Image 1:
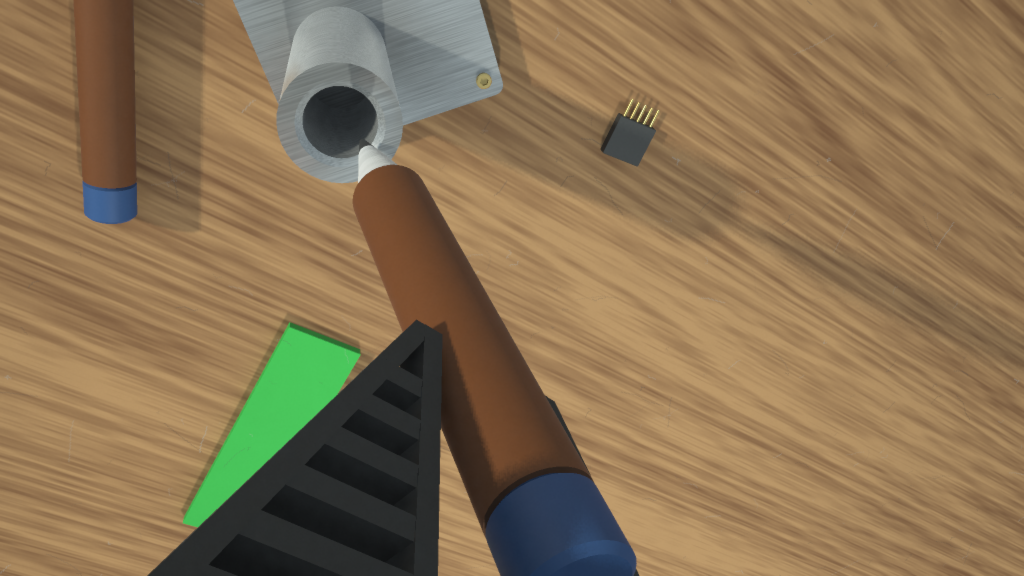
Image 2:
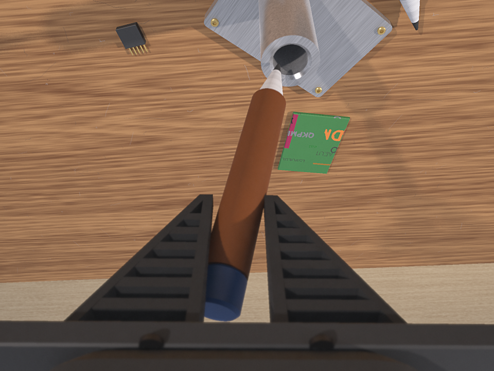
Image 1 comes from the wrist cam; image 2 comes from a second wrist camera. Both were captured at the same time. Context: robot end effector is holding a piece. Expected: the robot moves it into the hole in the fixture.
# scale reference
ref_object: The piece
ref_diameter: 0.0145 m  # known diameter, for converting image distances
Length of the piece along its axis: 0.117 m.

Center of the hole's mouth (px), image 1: x=340, y=124
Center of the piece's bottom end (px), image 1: x=362, y=142
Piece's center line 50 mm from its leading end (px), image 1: x=421, y=263
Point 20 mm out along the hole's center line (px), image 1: x=341, y=155
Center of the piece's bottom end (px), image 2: x=278, y=65
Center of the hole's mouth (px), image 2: x=290, y=62
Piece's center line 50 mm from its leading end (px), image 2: x=258, y=142
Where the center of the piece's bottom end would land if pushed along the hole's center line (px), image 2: x=278, y=62
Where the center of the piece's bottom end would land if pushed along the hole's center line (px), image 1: x=362, y=139

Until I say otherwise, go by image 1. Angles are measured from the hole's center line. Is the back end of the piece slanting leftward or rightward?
It slants rightward.

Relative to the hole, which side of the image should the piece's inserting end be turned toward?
Right

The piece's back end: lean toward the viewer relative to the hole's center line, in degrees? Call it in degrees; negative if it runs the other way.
-6.6

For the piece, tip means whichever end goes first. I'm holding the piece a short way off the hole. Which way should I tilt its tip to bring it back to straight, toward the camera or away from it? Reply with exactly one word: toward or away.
away

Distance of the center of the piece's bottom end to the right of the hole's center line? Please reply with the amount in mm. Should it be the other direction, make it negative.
4.5

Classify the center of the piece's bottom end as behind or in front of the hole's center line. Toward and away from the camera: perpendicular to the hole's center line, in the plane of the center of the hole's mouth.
Behind

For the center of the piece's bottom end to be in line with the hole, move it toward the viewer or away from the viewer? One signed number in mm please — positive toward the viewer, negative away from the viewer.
3.3
